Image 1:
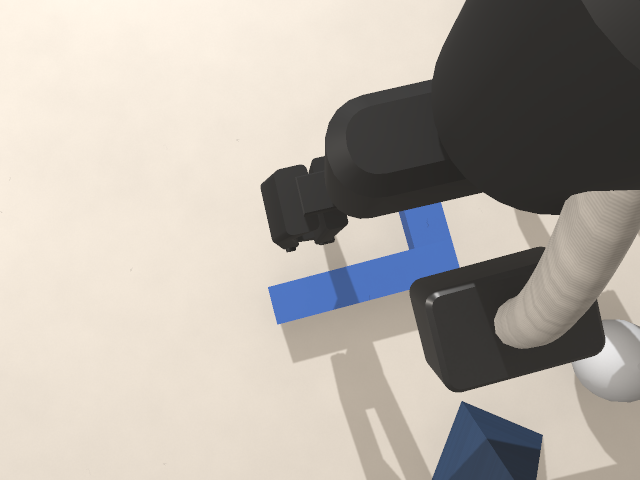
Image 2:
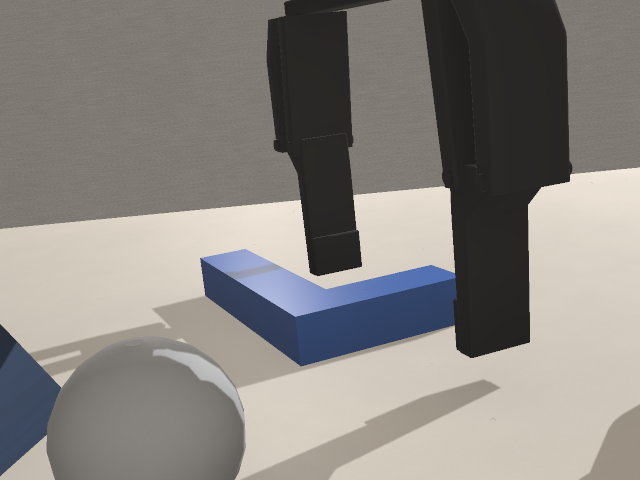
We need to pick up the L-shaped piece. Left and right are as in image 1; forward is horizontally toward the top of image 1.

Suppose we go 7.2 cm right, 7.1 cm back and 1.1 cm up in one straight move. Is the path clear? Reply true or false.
false
